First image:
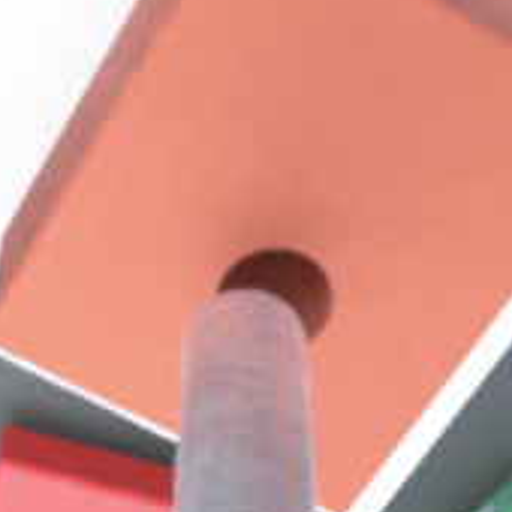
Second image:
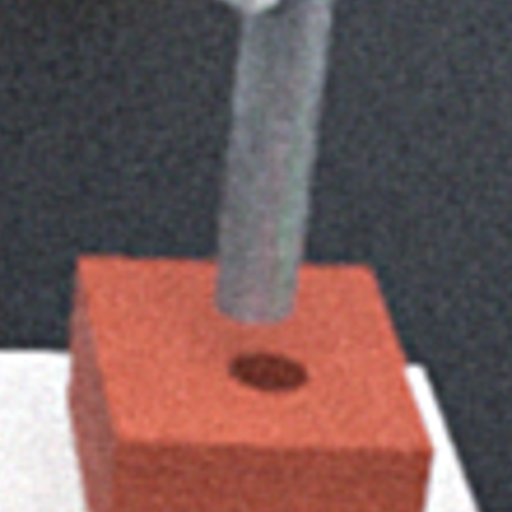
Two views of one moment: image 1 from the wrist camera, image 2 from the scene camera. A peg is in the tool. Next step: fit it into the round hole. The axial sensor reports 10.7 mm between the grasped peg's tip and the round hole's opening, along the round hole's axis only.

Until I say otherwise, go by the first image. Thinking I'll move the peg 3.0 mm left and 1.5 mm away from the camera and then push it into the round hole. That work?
Not yet. That move goes the wrong way. Move the peg 3.0 mm right and 1.5 mm away from the camera. Then guide it straight in.
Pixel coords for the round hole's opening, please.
(274, 301)
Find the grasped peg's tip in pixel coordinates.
(244, 344)
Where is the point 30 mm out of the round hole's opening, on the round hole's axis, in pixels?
(288, 473)
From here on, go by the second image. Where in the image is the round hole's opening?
(268, 372)
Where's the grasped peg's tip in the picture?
(253, 304)
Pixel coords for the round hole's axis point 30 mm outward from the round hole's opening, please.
(295, 174)
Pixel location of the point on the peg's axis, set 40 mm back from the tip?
(284, 32)
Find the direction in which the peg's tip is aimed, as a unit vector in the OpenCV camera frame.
[-0.04, 0.88, 0.47]
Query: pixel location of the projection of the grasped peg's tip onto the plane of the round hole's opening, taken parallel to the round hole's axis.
(244, 373)
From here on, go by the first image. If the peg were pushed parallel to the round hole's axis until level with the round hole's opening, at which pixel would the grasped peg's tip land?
(241, 290)
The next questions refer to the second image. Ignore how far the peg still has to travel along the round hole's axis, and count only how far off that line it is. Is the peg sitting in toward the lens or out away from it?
in
